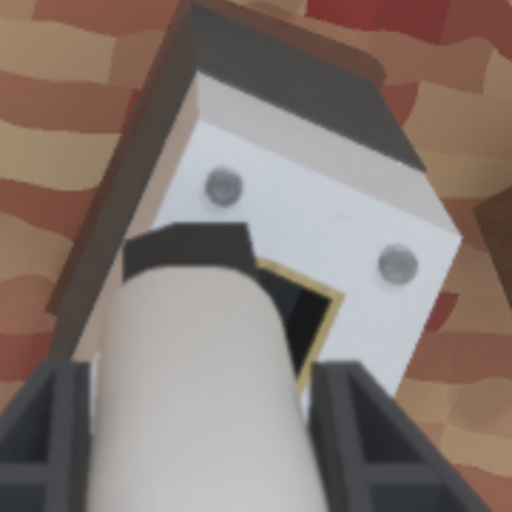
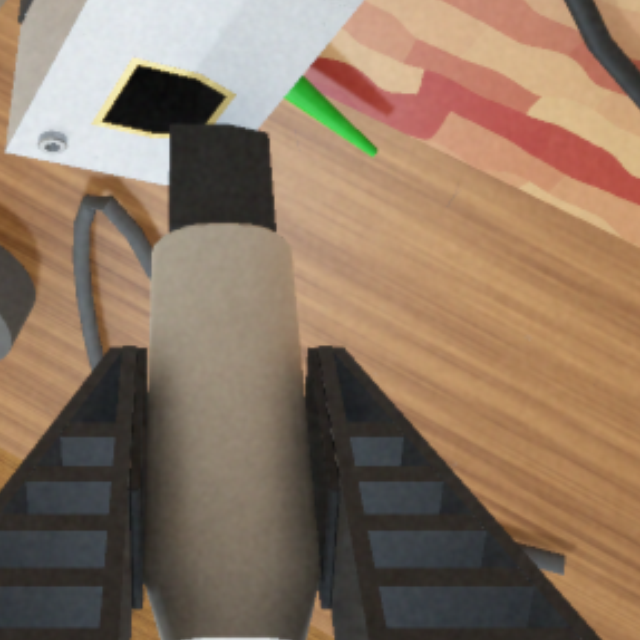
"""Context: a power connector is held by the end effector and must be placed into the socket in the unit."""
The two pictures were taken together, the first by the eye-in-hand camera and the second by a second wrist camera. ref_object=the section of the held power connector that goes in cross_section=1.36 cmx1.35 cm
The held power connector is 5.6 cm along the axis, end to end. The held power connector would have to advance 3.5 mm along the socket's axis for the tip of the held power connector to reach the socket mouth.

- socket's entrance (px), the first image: (250, 329)
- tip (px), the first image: (185, 283)
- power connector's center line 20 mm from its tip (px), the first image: (192, 369)
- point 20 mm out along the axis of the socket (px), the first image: (260, 417)
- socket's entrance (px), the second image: (166, 104)
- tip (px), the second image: (218, 151)
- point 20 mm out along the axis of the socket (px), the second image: (169, 239)
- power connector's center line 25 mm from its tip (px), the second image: (223, 328)
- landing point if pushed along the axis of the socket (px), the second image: (216, 130)
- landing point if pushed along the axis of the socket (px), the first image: (185, 271)
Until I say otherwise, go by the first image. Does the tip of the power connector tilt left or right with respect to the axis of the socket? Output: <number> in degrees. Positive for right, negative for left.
-2
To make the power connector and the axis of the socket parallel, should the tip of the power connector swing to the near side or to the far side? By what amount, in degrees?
1° to the far side
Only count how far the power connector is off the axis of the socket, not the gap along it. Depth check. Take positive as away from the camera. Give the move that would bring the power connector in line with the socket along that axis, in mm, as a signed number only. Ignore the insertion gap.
+7
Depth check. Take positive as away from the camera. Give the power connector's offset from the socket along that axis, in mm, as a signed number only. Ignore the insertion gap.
-7
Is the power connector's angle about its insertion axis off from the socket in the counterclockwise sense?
Yes.
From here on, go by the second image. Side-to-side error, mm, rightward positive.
7 mm
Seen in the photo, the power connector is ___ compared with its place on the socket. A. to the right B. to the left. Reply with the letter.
A
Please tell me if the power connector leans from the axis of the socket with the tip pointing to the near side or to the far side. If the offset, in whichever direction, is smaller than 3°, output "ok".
ok
